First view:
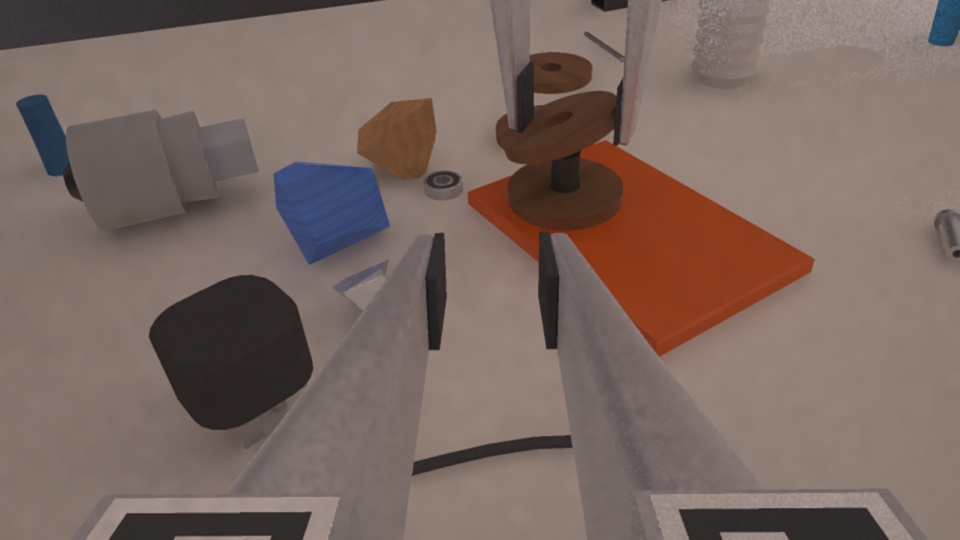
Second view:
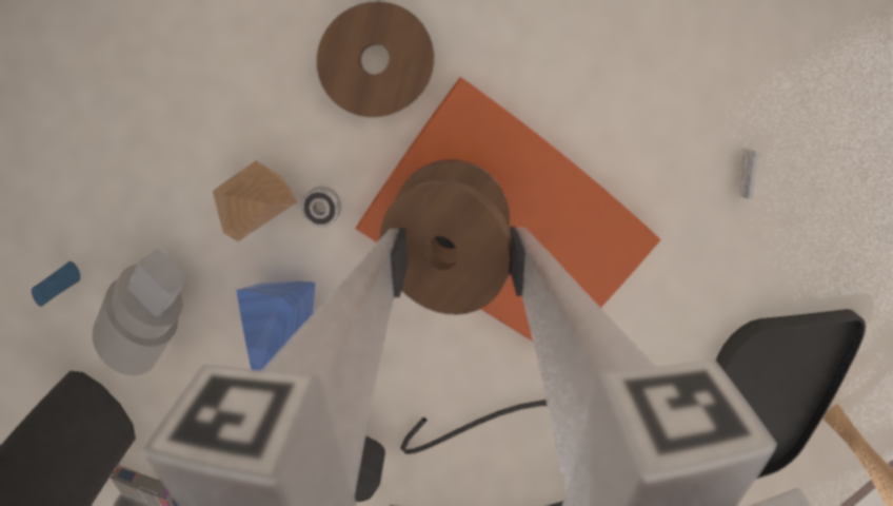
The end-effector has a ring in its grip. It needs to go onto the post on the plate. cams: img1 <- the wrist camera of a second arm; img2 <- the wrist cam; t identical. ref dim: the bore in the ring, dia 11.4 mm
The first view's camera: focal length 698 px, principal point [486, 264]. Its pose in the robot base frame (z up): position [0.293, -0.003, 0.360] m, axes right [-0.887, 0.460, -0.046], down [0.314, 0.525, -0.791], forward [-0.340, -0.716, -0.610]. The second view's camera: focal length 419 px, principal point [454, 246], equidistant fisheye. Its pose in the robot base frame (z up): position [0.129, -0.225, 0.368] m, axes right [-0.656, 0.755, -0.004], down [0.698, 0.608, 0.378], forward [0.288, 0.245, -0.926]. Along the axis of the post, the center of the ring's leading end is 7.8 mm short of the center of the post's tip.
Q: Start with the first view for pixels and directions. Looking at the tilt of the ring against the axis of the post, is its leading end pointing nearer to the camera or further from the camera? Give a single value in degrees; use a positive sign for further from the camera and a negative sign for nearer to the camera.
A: -5.7
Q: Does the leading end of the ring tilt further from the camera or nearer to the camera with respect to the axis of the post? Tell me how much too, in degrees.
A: nearer, 5.7 degrees
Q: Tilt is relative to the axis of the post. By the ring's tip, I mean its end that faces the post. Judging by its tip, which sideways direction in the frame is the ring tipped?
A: Right
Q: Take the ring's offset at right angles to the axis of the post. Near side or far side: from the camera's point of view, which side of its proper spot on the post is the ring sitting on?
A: Near side
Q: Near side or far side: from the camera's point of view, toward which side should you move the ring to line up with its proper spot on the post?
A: Far side
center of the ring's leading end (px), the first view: [562, 133]
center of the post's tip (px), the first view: [565, 151]
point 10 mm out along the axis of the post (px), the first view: [566, 126]
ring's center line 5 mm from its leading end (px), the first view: [558, 121]
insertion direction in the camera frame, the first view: [0.05, 0.79, 0.61]
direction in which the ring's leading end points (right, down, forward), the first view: [0.37, 0.80, 0.46]
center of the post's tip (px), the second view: [450, 233]
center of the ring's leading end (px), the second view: [447, 246]
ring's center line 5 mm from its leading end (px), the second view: [441, 252]
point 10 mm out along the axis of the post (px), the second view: [450, 245]
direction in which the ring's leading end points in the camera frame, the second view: [0.36, -0.36, 0.86]
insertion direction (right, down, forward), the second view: [0.00, -0.38, 0.93]
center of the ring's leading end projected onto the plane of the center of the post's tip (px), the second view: [448, 237]
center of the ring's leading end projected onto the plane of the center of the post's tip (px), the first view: [562, 153]
